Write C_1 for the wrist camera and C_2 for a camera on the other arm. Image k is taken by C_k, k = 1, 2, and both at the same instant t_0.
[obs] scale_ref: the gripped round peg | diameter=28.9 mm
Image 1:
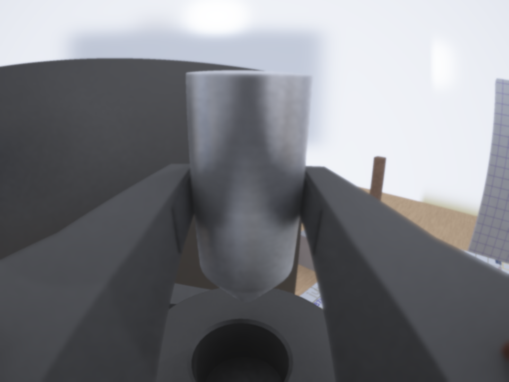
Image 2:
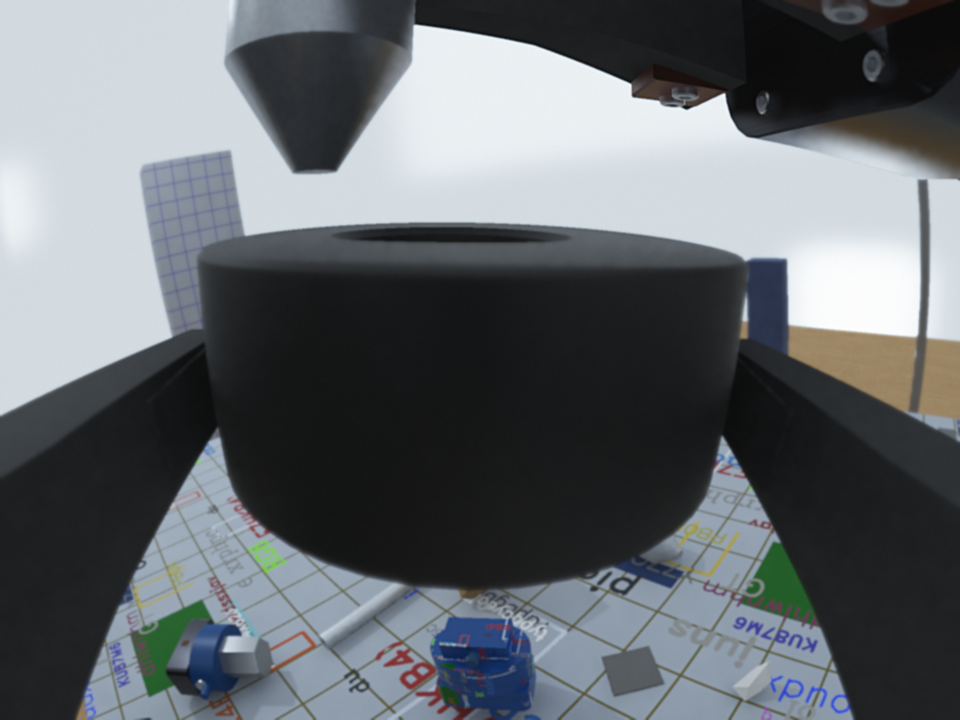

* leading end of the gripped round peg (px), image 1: (246, 295)
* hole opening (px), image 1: (239, 359)
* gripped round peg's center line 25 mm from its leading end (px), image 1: (246, 238)
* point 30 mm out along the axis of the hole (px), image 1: (233, 303)
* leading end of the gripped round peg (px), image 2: (314, 172)
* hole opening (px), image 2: (451, 233)
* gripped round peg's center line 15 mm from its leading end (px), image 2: (317, 77)
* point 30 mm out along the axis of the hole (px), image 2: (455, 29)
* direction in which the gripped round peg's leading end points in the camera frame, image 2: [-0.02, 0.96, 0.27]
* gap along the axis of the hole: 9.3 mm
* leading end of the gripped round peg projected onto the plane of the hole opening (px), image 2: (315, 233)
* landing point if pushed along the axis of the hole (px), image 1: (247, 310)
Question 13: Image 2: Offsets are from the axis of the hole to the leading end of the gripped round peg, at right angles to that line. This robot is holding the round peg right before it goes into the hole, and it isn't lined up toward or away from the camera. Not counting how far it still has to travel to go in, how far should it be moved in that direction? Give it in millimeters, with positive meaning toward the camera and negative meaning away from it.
+6.4 mm
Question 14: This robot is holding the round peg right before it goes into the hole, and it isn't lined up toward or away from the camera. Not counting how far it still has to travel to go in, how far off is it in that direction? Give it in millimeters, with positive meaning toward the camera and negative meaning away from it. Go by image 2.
-6.4 mm
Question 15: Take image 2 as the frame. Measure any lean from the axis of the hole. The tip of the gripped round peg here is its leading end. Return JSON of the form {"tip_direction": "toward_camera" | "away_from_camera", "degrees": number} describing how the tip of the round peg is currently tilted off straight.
{"tip_direction": "toward_camera", "degrees": 2}
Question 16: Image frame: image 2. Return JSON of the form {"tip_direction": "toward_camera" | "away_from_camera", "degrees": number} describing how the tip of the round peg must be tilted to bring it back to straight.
{"tip_direction": "away_from_camera", "degrees": 2}
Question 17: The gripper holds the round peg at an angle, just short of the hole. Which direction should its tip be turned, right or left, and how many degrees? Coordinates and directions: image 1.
Right, 2 degrees
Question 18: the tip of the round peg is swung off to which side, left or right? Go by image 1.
left
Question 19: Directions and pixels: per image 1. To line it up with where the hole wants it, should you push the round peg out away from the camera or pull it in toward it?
Pull in
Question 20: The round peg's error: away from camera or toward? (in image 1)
Away from the camera.
